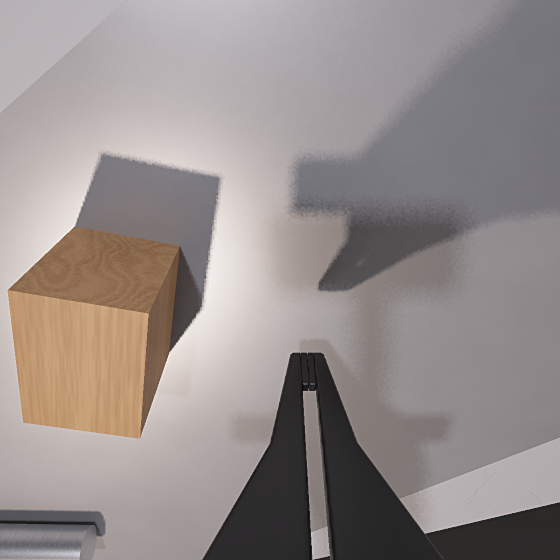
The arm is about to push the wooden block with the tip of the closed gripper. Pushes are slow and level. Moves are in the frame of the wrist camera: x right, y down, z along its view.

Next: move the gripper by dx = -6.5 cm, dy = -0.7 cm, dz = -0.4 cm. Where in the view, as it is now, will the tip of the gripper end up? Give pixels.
(133, 337)

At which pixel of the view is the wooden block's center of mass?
(106, 329)

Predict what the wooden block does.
It slides along with almost no turn.
